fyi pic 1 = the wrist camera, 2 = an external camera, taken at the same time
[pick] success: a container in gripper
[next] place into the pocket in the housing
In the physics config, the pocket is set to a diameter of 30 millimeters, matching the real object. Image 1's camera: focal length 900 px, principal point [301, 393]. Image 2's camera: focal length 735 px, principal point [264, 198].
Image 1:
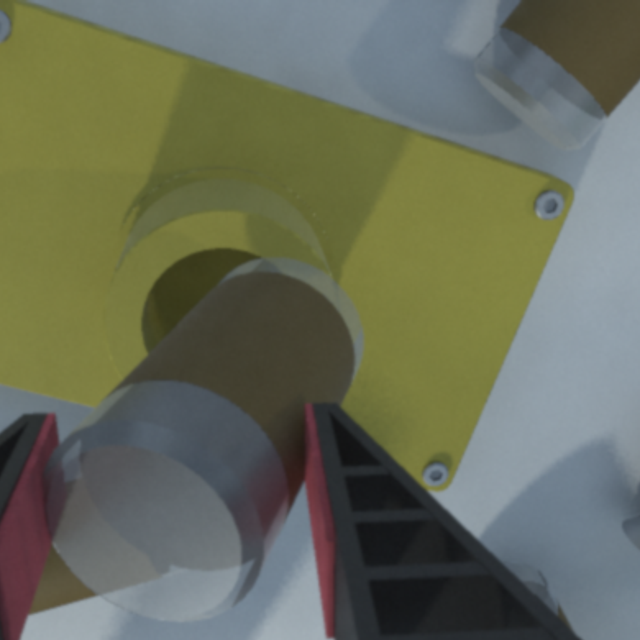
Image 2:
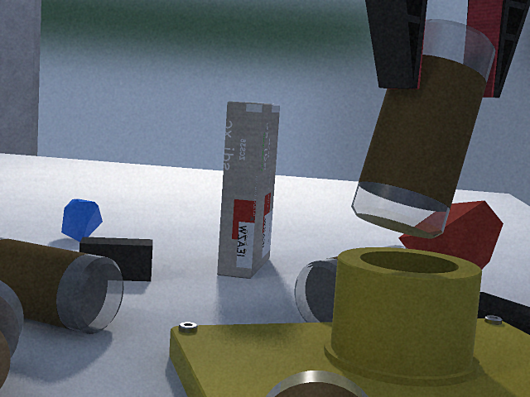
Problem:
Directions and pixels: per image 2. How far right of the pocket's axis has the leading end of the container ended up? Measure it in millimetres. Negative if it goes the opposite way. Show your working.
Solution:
Leading end at [394, 226], pocket at [408, 261]
Gap along the axis ≈ 12.1 mm
Pushed straight in, it lands at [390, 266]
Its miss has a component of 17.4 px left
Scale that way ≈ 3.37 px/mm
Offset = 17.4 / 3.37 = 5.2 mm
Answer: -5.2
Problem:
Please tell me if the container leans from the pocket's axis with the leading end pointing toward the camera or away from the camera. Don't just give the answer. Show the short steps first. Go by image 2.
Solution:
If it were straight, the container would be seen about 81° from end-on
It's seen about 97° from end-on
Its tail end leans 97 - 81 = 16° away from the camera, so its leading end points toward the camera
Answer: Toward
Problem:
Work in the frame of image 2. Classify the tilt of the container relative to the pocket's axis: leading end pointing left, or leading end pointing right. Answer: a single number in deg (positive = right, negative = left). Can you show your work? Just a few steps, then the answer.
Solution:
Leading end at [394, 226]
50 mm back along its center line: [441, 68]
If it were straight, that would be at [410, 53]
The difference has a component of 33.2 px right
At about 3.48 px/mm, that's 33.2 / 3.48 = 9.5 mm
Its tail end leans asin(9.5 / 50) = 11° that way, so its leading end points left
Answer: -11
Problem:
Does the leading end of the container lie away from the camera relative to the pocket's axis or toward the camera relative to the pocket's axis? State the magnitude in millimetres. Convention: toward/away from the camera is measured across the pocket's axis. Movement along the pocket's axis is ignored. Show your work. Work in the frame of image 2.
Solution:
Image 2: leading end at [394, 226], pocket at [408, 261]
Image 1: leading end at [286, 331], pocket at [223, 327]
Let g be the gap along the axis, d the offset away from image 2's camera, and s the offset to the right in image 2
s ≈ -5.2 mm
In image 2 it looks 9.9 mm out along the axis: 0.98 g + 0.2 d = 9.9
In image 1 it looks 10.6 mm across the axis (right is positive): -0.69 d - 0.73 s = 10.6
Solving: g = 12.1 mm, d = -9.9 mm
Answer: Toward, 9.9 mm
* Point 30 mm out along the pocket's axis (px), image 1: [223, 393]
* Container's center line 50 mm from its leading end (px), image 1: [176, 487]
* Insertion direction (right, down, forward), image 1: [-0.08, -0.40, 0.91]
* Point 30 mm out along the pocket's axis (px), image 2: [417, 164]
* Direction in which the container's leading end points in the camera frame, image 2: [-0.30, 0.95, -0.11]
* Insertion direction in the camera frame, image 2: [-0.07, 0.99, 0.13]
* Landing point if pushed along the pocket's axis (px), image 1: [282, 308]
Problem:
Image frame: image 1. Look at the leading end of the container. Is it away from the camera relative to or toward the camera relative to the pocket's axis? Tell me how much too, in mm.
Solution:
Toward, 2.7 mm
